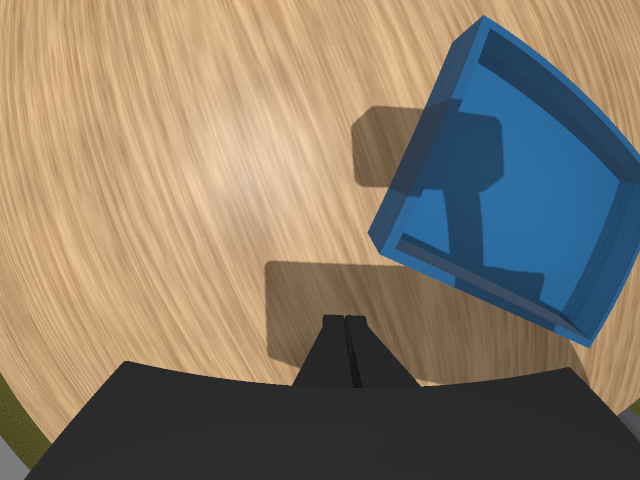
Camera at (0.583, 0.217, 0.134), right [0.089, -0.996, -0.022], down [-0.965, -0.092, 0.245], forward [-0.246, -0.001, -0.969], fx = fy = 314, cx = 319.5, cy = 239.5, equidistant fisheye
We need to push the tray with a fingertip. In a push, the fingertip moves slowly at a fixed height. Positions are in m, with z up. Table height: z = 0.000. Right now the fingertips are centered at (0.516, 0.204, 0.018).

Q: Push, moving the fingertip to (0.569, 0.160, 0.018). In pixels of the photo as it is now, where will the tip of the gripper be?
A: (467, 215)

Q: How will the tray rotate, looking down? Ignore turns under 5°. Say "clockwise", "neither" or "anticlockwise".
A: clockwise

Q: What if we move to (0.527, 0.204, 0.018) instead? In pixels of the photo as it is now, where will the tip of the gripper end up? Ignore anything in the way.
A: (346, 304)
